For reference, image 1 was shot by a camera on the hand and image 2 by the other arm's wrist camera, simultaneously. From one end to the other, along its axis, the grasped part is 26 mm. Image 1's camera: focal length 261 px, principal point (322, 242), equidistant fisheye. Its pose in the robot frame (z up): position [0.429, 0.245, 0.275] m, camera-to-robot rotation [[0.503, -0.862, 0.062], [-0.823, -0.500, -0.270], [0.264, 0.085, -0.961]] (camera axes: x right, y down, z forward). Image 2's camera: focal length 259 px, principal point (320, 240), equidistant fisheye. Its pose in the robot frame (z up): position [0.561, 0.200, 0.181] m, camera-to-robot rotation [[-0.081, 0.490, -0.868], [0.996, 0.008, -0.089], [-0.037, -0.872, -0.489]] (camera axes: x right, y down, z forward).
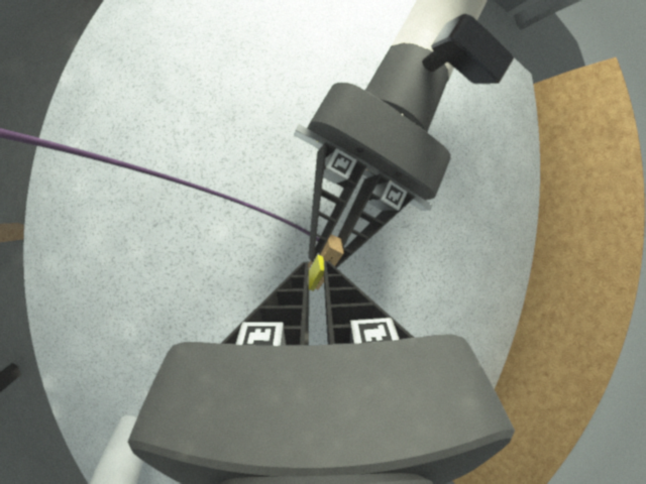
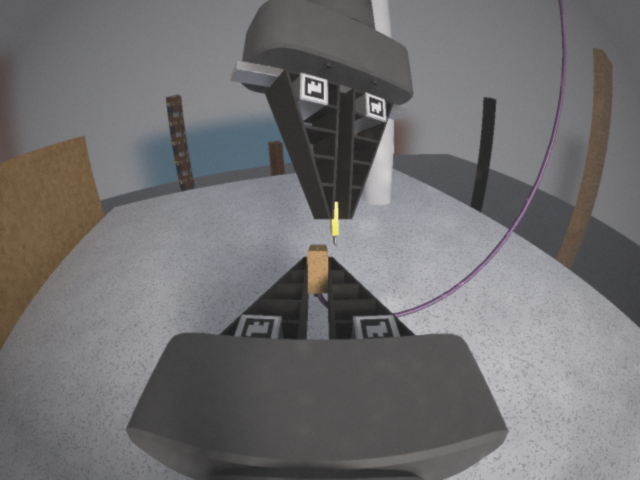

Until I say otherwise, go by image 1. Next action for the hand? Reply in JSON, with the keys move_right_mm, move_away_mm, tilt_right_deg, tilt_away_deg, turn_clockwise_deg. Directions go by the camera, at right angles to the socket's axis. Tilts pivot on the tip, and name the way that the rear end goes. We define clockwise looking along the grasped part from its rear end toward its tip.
{"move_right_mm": 9.1, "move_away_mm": 5.1, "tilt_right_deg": -4, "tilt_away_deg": 2, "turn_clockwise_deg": 2}

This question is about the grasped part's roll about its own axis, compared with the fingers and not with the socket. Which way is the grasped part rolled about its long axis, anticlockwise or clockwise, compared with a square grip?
clockwise
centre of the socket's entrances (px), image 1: (327, 264)
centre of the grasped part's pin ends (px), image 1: (314, 261)
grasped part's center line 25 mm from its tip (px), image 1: (316, 280)
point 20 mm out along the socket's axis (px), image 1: (328, 280)
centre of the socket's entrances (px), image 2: (317, 248)
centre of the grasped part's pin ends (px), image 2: (334, 244)
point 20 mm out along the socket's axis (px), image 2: (317, 215)
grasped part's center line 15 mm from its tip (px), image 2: (333, 219)
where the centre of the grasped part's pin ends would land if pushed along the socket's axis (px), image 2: (334, 248)
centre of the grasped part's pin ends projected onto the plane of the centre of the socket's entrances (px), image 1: (314, 259)
